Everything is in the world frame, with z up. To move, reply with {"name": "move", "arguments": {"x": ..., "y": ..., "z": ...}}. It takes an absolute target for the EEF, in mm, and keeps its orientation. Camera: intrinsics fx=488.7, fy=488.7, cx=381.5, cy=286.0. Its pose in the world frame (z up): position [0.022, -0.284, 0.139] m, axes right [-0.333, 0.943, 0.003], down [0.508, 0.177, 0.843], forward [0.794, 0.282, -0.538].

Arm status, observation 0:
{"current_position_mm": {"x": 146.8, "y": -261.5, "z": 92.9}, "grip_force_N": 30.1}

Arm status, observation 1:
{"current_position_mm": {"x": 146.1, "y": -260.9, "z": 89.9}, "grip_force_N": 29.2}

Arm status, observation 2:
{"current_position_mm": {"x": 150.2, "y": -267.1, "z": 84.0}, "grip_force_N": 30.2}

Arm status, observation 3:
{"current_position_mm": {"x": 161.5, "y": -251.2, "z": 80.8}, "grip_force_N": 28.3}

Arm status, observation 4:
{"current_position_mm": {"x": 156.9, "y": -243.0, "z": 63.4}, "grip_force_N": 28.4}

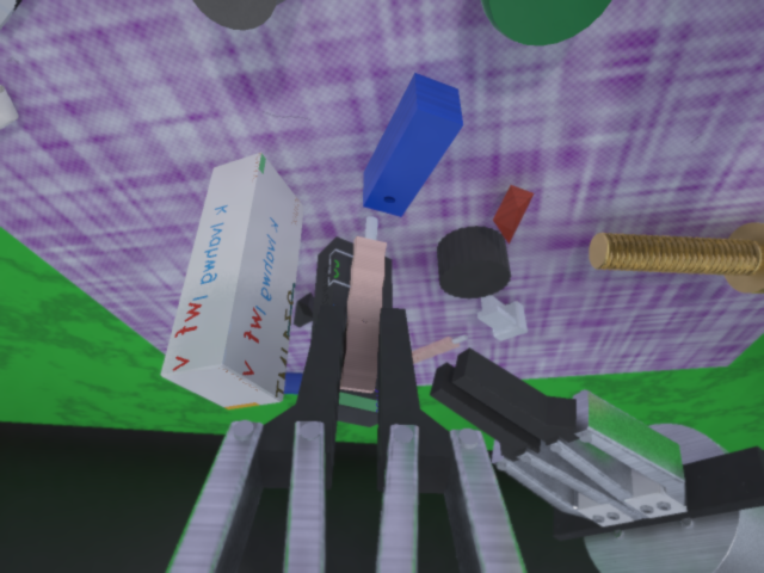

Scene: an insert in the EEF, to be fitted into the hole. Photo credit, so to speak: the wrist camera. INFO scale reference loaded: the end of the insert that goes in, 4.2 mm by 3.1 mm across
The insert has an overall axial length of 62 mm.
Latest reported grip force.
28.4 N

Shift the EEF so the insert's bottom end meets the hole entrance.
{"name": "move", "arguments": {"x": 151.5, "y": -238.3, "z": 57.5}}
